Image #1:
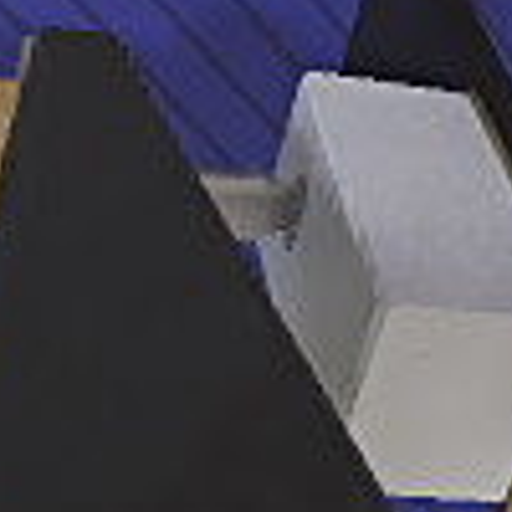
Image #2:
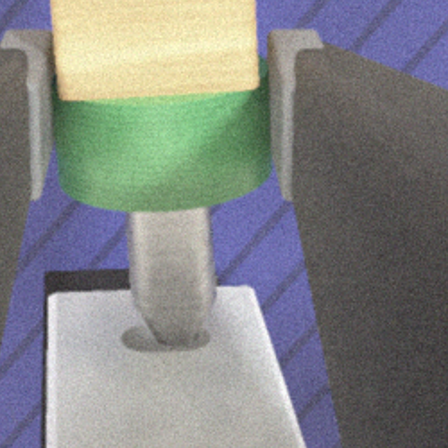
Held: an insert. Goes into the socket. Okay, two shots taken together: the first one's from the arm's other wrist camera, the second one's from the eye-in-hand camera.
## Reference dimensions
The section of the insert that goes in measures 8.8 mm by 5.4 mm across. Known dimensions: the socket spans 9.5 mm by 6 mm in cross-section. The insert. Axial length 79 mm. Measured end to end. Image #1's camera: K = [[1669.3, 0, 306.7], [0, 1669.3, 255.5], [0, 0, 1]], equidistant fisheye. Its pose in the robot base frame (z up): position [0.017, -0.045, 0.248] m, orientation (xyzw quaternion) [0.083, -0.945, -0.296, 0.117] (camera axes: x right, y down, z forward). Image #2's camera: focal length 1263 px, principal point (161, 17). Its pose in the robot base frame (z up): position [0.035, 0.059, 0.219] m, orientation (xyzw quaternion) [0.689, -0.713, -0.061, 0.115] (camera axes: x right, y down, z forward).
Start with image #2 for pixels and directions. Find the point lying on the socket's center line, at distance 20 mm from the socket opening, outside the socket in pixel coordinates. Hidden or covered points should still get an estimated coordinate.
(165, 158)
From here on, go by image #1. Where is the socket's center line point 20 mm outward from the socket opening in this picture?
(116, 189)
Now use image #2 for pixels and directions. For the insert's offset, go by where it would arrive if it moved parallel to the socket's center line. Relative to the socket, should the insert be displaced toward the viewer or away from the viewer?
Away from the viewer
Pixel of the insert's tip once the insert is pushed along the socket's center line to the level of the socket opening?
(176, 341)
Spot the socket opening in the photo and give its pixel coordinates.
(165, 337)
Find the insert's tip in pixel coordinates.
(176, 339)
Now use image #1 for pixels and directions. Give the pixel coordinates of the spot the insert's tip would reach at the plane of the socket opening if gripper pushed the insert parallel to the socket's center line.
(298, 208)
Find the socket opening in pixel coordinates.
(294, 211)
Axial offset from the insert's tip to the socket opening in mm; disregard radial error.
0 mm
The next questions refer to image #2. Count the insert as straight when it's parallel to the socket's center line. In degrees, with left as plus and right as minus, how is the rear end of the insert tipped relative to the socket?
+4°
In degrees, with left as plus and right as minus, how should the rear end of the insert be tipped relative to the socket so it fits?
-4°
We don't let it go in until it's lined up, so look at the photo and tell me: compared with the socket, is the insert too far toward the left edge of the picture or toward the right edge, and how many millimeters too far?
Toward the right edge, 1 mm
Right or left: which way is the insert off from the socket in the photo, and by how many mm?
Right, 1 mm
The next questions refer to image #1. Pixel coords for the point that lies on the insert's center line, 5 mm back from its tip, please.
(251, 205)
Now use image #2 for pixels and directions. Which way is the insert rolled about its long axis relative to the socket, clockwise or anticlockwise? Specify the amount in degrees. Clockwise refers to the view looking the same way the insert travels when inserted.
clockwise, 5 degrees
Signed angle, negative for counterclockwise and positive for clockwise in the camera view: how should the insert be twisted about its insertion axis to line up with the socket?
-5°
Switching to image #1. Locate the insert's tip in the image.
(296, 207)
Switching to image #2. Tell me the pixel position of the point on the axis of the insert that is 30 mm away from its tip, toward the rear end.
(158, 65)
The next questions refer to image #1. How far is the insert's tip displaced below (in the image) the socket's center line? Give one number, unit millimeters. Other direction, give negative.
0
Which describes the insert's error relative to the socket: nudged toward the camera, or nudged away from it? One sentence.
It's nudged toward the camera.
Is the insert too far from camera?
No
